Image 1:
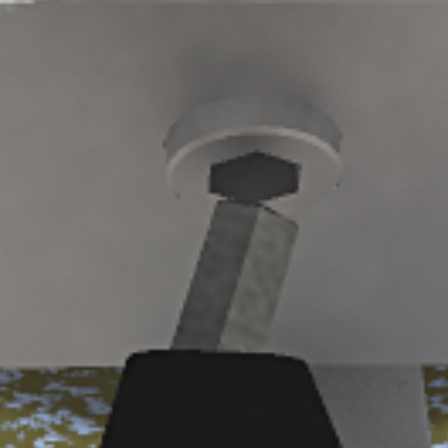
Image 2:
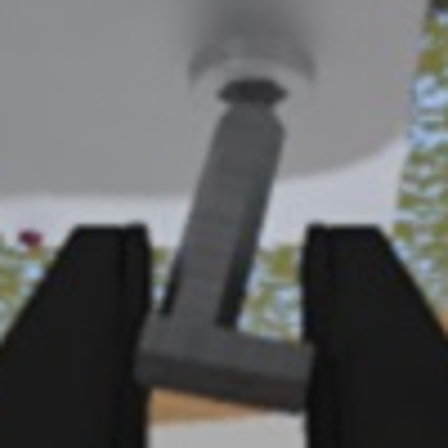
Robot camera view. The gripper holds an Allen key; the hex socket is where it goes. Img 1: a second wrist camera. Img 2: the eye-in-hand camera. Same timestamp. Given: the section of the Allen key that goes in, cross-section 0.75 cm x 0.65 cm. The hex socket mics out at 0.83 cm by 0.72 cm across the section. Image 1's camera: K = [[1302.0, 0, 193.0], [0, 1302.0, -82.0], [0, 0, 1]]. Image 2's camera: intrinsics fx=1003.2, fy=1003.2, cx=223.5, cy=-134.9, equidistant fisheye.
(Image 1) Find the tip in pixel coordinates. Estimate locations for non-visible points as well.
[257, 216]
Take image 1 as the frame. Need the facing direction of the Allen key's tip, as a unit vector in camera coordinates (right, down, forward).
[0.31, -0.81, 0.50]
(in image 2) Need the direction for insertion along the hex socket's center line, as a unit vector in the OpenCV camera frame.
[0.01, -0.75, 0.66]
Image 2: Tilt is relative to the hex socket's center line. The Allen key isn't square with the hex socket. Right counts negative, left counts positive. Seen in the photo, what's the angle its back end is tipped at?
11°
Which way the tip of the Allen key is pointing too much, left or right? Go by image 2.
It points too much to the right.
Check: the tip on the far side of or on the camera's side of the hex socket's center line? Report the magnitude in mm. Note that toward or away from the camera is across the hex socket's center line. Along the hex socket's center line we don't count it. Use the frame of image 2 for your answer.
0.0 mm
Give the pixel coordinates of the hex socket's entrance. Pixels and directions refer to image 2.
[252, 94]
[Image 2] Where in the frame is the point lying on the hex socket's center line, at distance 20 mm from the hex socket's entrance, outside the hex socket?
[253, 267]
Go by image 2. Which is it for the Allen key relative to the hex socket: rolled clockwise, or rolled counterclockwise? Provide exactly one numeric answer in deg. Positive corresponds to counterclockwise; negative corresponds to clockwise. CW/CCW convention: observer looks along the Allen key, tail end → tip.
-5
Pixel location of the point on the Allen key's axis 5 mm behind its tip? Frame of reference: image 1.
[238, 278]
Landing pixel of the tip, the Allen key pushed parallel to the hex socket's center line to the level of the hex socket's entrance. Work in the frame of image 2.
[252, 95]
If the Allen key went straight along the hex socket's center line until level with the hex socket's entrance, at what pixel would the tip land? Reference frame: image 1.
[255, 178]
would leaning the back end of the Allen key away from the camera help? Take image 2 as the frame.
yes
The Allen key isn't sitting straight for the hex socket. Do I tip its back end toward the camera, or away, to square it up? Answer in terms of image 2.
Away
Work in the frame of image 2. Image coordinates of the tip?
[253, 121]
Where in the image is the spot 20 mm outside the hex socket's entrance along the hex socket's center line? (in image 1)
[268, 434]
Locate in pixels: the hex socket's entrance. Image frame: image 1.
[254, 178]
